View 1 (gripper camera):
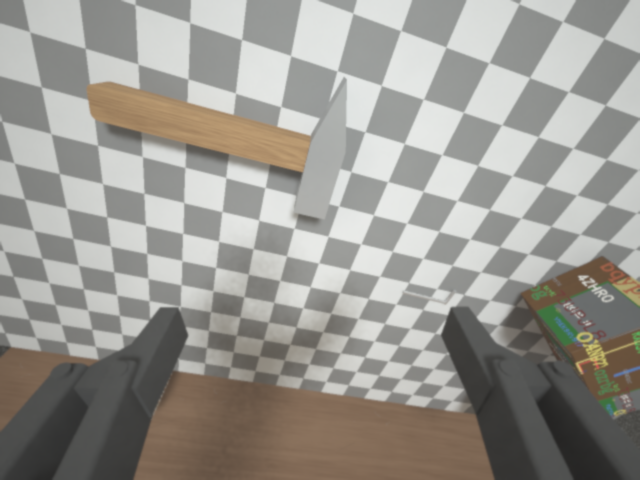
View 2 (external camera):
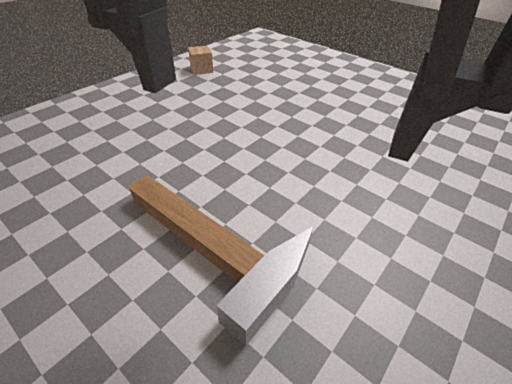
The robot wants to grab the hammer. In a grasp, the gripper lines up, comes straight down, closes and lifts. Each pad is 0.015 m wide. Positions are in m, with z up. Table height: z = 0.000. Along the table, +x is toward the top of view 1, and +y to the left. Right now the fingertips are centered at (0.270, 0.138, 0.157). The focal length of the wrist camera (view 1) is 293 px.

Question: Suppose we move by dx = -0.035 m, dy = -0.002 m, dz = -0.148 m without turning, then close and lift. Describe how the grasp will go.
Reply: It slips out as the fingers close.
